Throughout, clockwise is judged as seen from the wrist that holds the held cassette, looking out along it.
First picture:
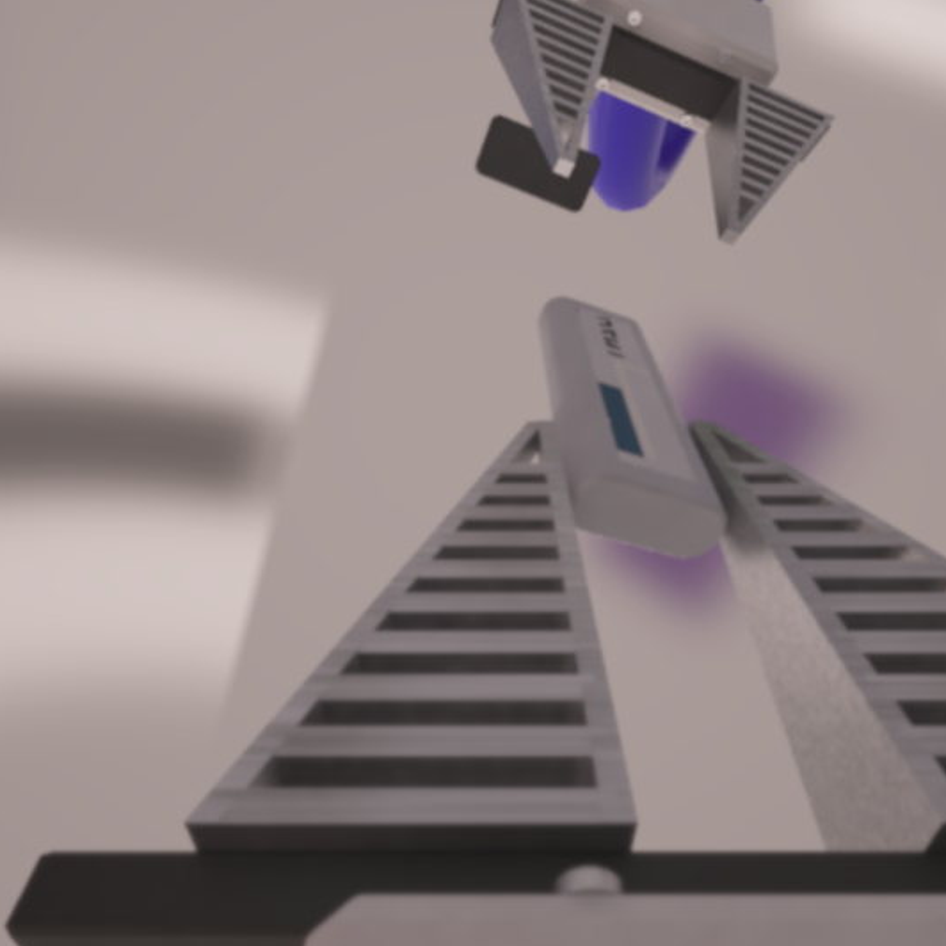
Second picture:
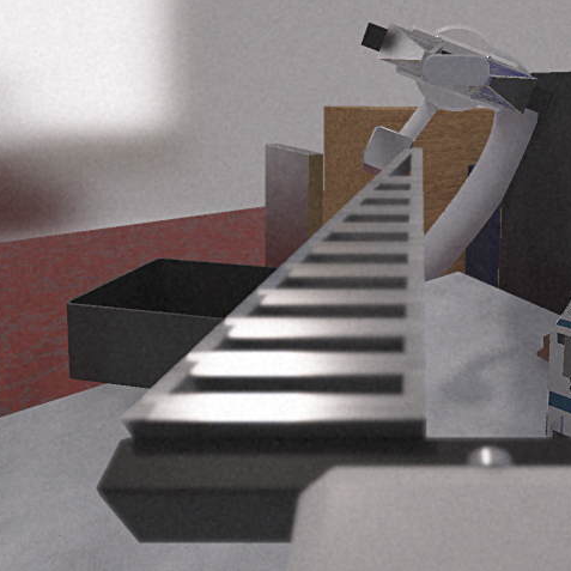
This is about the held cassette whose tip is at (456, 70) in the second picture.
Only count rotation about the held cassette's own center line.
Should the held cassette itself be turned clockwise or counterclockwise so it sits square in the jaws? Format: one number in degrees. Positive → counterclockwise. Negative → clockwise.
20
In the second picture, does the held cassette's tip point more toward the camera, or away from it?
toward
